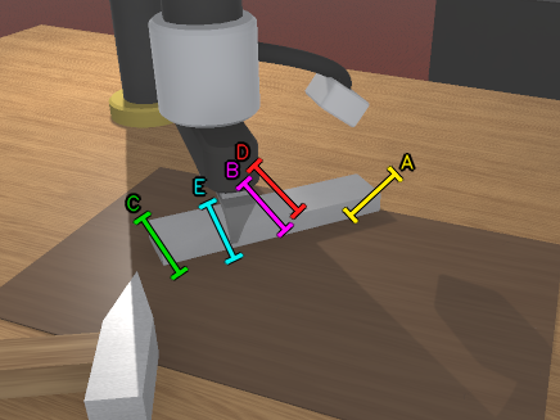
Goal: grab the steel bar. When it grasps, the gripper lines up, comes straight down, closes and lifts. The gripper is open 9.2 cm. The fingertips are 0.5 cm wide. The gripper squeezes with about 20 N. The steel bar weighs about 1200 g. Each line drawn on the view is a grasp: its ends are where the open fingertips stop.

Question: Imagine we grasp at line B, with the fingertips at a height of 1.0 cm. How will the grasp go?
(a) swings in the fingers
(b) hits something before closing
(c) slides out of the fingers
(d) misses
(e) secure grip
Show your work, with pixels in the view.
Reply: Open fingertips: (243, 183) and (285, 229)
Way in: clear.
The fingers overlap it by 0.8 cm from their tips.
Width at the pads: 4.2 cm
Once gripped, the pads press on it head-on.
Weight: about 1200 g
Center of mass: (268, 215), 0.2 cm horizontally from the middle of where it's gripped
The pads can hold that.
Answer: e
